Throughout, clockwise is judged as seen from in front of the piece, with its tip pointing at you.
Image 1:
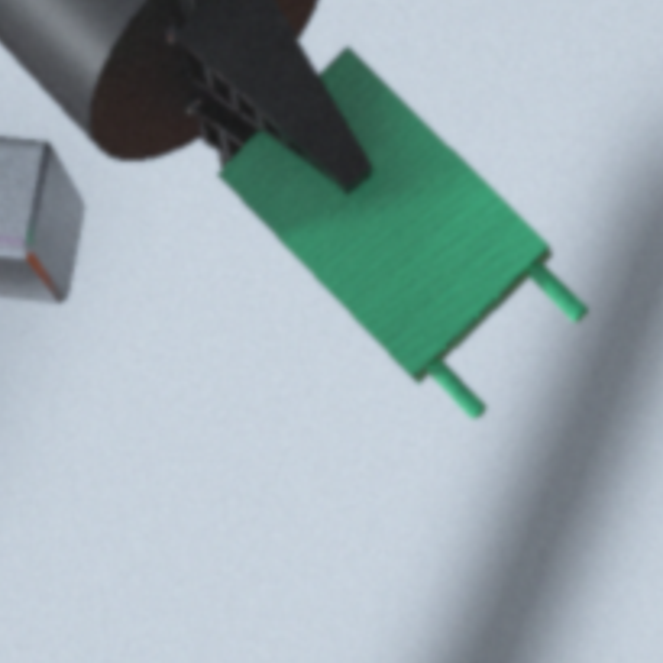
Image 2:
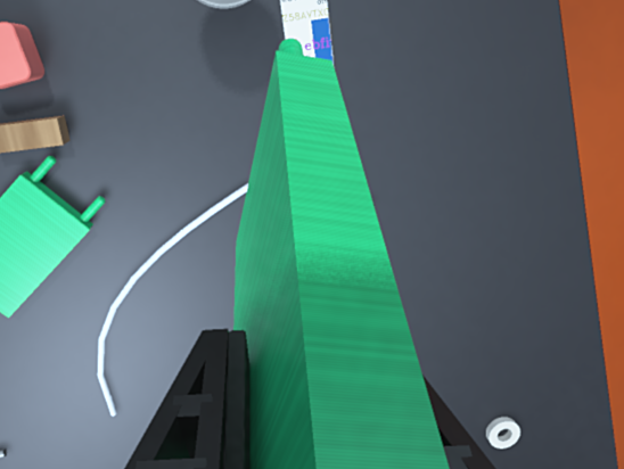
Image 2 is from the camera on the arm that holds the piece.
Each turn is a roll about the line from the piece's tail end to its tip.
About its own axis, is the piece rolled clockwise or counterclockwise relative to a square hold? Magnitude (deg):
counterclockwise, 13 degrees
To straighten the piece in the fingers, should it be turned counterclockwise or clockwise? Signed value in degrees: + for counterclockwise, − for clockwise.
-13
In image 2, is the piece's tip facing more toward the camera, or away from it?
away
